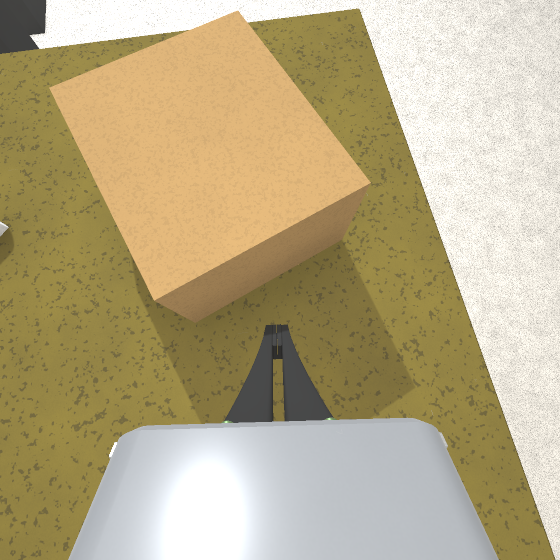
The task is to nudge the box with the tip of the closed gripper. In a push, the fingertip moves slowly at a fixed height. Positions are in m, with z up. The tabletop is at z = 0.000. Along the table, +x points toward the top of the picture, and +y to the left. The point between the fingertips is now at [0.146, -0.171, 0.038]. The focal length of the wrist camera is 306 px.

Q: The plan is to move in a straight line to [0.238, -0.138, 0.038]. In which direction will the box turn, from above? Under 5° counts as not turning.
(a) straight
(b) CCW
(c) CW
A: a

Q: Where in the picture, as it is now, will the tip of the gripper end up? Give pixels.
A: [225, 184]
